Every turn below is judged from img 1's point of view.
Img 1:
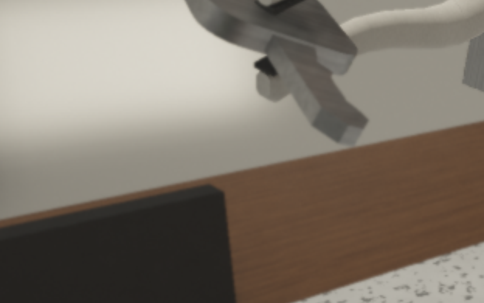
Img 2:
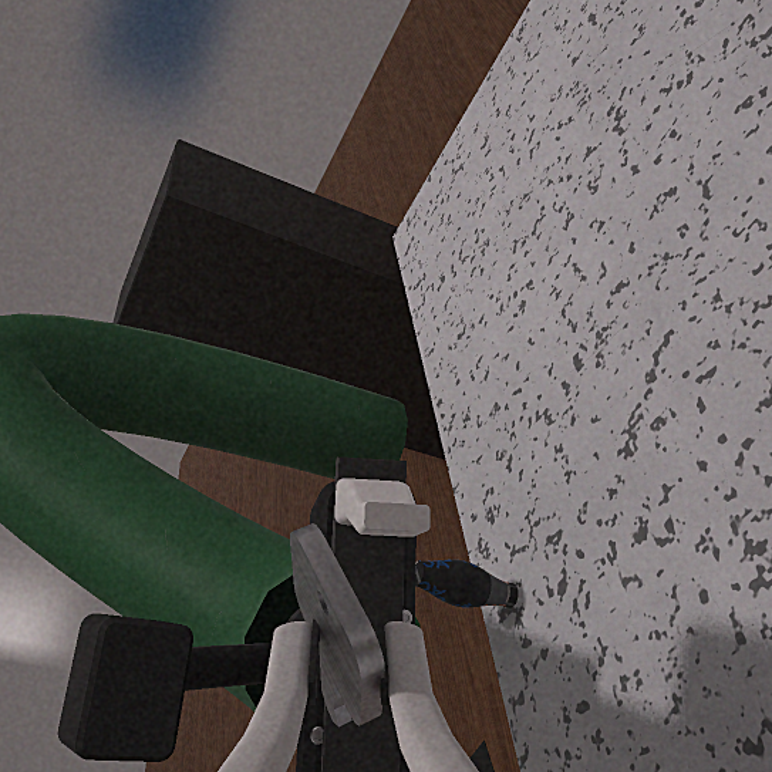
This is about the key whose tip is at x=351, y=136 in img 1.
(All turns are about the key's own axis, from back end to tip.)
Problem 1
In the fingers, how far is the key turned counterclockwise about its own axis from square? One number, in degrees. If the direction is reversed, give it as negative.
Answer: -25.7

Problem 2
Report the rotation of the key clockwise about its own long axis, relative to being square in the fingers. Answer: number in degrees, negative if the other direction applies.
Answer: 25.7
